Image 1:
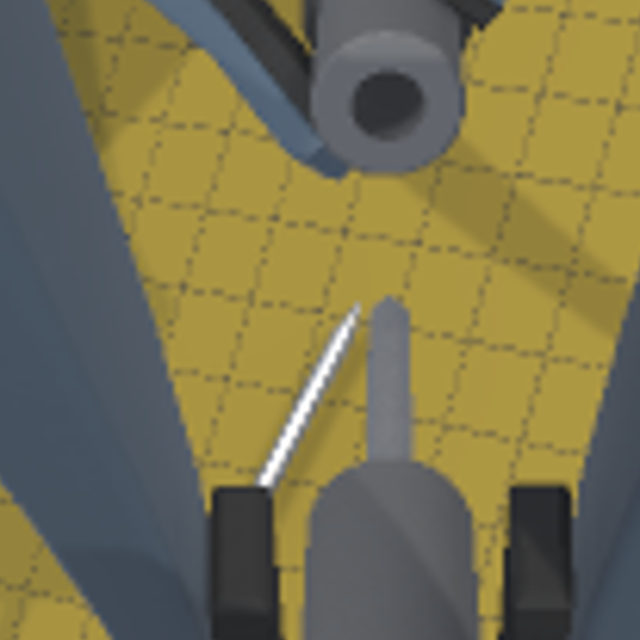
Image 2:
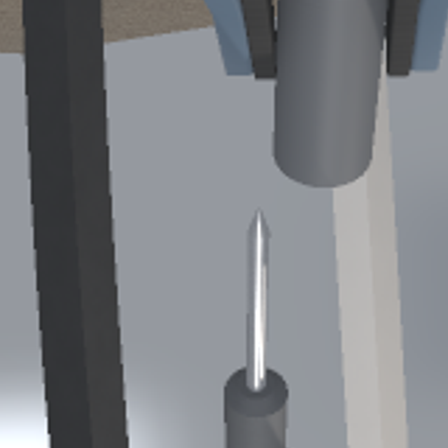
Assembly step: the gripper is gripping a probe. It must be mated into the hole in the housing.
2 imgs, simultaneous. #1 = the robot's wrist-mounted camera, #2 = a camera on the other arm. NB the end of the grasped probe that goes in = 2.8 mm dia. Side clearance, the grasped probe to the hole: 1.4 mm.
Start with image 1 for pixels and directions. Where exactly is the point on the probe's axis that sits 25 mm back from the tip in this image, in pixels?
(389, 433)
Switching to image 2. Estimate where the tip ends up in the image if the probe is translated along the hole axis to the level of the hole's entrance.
(260, 116)
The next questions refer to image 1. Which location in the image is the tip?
(389, 298)
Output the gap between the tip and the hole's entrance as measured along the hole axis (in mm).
16.0
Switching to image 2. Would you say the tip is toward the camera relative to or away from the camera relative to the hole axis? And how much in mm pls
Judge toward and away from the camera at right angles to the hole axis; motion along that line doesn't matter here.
6.2 mm away
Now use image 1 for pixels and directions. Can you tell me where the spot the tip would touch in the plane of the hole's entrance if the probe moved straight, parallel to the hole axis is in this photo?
(388, 226)
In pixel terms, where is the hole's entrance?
(388, 106)
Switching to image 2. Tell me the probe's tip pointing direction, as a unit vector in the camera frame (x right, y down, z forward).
[0.07, -0.69, -0.72]
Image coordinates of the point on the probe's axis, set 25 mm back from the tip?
(256, 330)
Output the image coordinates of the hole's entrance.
(322, 155)
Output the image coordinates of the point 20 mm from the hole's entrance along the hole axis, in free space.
(315, 268)
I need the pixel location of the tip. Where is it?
(259, 209)
